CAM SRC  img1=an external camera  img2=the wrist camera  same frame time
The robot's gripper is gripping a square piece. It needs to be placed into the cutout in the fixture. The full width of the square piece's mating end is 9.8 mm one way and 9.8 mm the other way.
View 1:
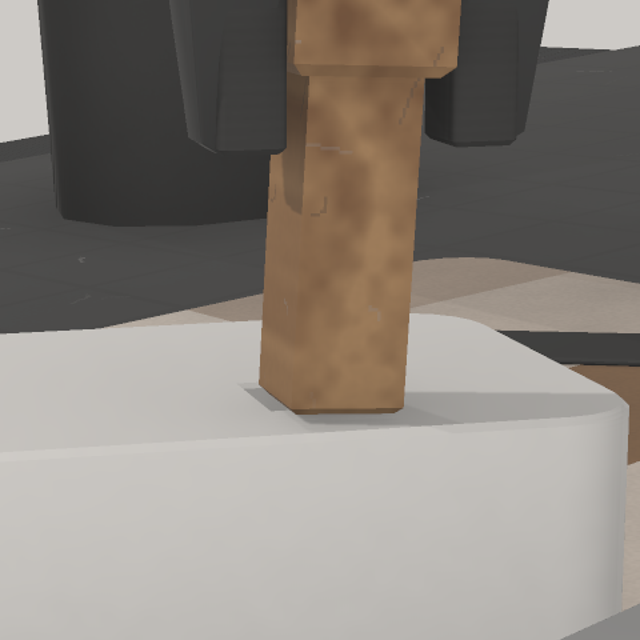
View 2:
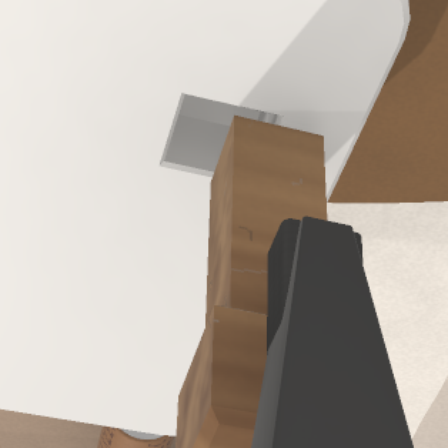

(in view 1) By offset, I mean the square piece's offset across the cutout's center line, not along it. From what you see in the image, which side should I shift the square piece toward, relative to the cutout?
The left
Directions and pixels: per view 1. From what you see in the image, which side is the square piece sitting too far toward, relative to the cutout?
The right
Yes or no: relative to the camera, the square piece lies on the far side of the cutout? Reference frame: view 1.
No
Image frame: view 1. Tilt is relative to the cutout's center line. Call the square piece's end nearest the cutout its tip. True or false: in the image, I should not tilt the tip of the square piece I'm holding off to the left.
True
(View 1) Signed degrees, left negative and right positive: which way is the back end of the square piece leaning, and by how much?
+3°
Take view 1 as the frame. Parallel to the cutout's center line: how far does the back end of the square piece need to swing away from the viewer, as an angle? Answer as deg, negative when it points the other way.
-1
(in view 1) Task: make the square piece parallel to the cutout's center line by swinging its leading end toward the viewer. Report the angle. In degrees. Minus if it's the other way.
-1
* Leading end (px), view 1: [329, 402]
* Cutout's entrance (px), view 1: [313, 393]
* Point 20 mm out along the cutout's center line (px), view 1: [315, 167]
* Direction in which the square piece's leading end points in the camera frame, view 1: [-0.03, 0.98, 0.19]
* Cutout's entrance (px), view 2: [219, 141]
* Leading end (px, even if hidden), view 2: [266, 155]
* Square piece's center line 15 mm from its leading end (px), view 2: [266, 255]
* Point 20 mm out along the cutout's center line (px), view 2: [213, 284]
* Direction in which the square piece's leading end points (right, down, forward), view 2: [-0.01, -0.78, 0.63]
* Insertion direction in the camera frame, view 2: [0.00, -0.81, 0.59]
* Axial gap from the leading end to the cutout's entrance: 0 mm
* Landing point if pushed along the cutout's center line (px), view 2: [266, 153]
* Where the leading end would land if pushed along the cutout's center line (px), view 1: [329, 407]
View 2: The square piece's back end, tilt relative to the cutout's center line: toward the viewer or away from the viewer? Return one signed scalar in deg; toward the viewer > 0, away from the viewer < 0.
3
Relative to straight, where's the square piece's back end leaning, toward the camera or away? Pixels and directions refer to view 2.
It's leaning toward the camera.
